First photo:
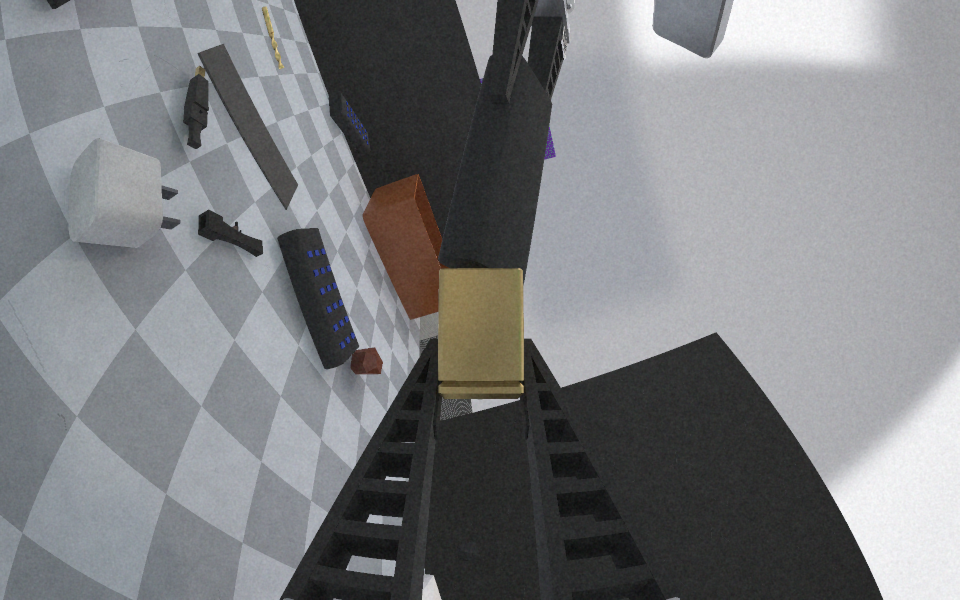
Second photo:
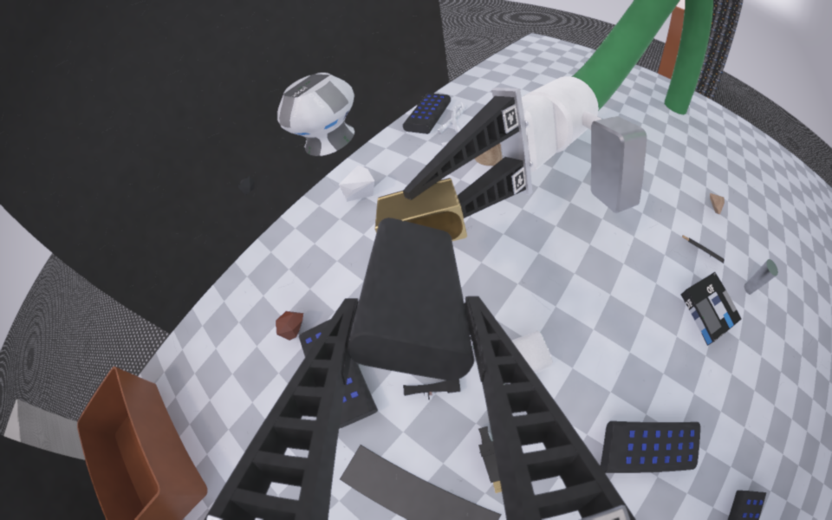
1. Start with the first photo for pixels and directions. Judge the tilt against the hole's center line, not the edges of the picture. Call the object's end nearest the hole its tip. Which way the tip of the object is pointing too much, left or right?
It points too much to the left.
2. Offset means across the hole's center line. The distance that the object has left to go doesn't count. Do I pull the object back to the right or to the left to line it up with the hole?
left
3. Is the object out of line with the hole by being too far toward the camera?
No
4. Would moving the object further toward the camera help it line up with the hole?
Yes
